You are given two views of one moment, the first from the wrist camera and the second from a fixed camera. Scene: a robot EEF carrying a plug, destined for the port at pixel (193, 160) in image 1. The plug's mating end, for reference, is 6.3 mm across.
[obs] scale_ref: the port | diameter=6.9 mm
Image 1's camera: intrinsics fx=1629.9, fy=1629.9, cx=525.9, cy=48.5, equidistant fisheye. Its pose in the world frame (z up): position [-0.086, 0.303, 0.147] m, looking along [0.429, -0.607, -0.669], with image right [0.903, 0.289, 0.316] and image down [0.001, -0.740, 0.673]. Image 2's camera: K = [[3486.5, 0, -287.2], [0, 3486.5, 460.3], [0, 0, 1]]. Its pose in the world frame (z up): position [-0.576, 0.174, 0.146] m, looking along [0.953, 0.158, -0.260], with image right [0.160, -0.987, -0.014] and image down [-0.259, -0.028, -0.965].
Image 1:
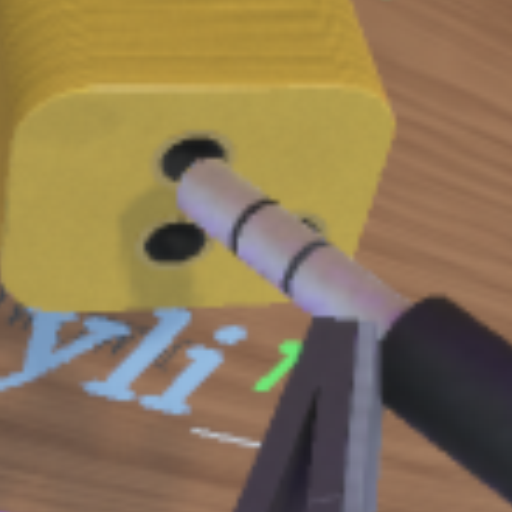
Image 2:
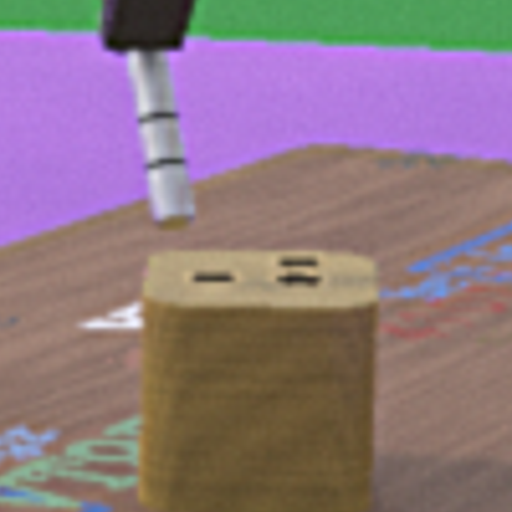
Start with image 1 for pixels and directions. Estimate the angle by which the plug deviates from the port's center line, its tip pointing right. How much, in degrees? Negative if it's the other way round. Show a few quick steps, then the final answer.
Tip at [195, 181]
30 mm back along its center line: [411, 348]
If it were straight, that would be at [261, 433]
The difference has a component of 168.0 px right
At about 11.47 px/mm, that's 168.0 / 11.47 = 14.6 mm
Its tail end leans asin(14.6 / 30) = 29° that way, so its tip points left
Answer: -29

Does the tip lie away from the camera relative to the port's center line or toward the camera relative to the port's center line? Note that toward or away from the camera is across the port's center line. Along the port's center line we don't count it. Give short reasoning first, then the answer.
Image 1: tip at [195, 181], port at [193, 160]
Image 2: tip at [175, 226], port at [213, 278]
Let g be the gap along the axis, d the offset away from image 1's camera, and s the offset to the right in image 1
s ≈ -0.3 mm
In image 1 it looks 2.0 mm out along the axis: 0.74 g + 0.67 d = 2.0
In image 2 it looks -5.9 mm across the axis (right is positive): 0.95 d - 0.3 s = -5.9
Solving: g = 8.4 mm, d = -6.3 mm
Answer: Toward

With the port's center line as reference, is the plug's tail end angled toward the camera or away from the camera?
Toward
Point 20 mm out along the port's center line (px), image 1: [231, 310]
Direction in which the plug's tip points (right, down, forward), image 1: [-0.74, -0.45, 0.51]
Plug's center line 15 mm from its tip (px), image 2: [160, 134]
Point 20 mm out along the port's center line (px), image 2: [216, 149]
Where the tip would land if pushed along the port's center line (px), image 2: [174, 280]
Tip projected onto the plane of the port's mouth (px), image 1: [180, 120]

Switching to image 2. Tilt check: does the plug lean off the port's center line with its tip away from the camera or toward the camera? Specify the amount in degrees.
Toward, 28°

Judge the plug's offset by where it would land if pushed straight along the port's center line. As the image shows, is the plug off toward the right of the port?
No

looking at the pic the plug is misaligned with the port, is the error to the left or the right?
to the left
